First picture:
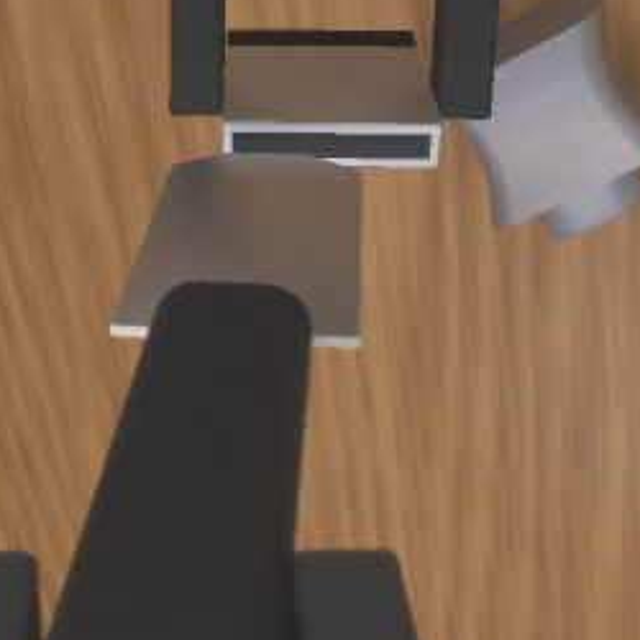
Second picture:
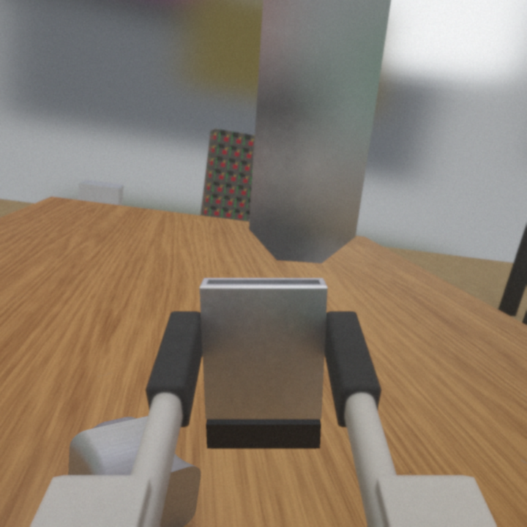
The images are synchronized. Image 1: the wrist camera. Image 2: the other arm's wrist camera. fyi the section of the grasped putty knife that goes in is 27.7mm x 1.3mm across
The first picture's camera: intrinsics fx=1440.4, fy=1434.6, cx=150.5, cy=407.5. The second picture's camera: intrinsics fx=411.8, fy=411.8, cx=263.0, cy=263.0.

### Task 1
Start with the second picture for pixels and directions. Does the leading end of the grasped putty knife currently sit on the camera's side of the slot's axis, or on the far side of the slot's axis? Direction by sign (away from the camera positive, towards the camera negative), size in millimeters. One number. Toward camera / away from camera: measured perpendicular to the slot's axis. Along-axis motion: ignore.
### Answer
-0.1
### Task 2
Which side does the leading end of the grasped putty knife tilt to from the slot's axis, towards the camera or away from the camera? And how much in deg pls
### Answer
2.9 degrees away
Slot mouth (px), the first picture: (331, 145)
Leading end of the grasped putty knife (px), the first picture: (270, 155)
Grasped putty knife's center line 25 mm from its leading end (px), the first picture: (258, 211)
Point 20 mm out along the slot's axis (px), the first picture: (337, 194)
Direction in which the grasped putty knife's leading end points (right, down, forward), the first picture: [0.13, -0.46, 0.88]
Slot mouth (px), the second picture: (263, 281)
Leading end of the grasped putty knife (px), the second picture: (299, 261)
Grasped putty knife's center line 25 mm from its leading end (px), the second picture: (309, 165)
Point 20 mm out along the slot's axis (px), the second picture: (263, 208)
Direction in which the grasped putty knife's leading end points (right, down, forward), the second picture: [-0.07, 0.94, 0.33]
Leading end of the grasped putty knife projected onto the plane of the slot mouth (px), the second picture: (298, 282)
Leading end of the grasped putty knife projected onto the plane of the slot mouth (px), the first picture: (269, 141)
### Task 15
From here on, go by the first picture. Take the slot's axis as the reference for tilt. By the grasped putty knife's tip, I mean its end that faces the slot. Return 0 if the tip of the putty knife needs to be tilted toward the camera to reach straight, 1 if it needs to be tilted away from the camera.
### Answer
0
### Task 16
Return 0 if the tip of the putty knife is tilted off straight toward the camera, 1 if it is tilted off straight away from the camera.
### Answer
1
